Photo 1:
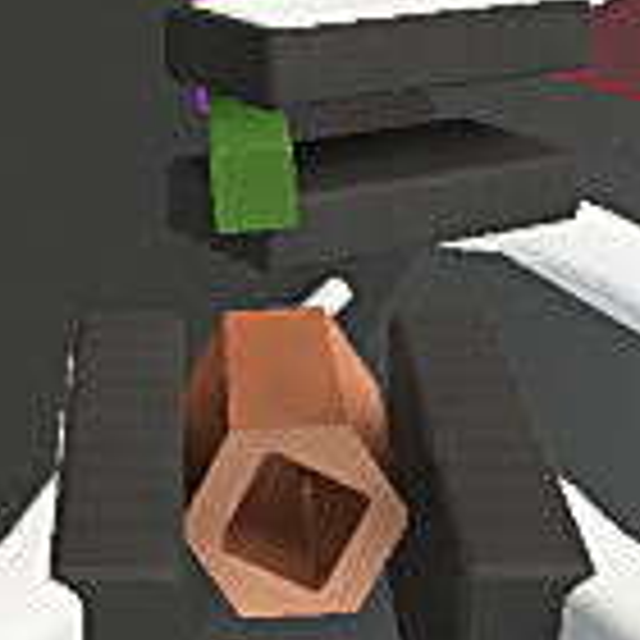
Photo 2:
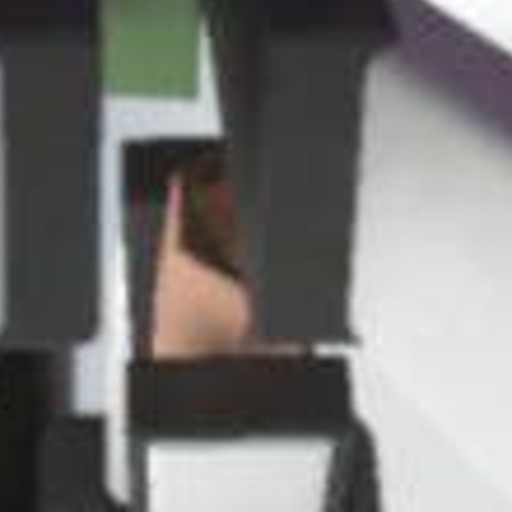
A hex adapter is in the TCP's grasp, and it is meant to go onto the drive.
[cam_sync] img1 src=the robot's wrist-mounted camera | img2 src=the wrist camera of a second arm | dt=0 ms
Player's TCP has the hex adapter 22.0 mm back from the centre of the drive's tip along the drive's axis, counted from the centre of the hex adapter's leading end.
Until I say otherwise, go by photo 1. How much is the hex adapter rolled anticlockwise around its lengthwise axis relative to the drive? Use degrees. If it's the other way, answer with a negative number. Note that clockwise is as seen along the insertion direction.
-32
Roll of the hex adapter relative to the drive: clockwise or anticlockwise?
clockwise
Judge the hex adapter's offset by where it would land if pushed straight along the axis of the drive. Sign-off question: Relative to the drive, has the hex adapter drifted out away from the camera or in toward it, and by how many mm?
Out away from the camera, 7 mm
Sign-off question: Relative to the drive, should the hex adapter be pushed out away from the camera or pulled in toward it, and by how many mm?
In toward the camera, 7 mm
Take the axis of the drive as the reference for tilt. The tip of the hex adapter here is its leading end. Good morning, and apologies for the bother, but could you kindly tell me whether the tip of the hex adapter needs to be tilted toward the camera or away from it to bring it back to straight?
Toward
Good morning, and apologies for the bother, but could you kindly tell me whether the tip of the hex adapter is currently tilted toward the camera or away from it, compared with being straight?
Away
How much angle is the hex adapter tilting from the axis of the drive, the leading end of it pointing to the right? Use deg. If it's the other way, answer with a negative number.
0
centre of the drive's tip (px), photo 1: (254, 191)
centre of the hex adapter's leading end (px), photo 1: (278, 388)
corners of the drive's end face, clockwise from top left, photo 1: (209, 156), (292, 147), (299, 226), (217, 234)
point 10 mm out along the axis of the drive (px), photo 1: (259, 234)
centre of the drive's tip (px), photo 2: (154, 57)
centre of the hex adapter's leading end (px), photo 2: (252, 215)
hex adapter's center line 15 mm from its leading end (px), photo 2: (232, 297)
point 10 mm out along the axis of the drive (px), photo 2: (156, 130)
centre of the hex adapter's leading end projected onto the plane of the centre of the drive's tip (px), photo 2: (260, 65)
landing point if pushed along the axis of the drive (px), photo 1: (264, 276)
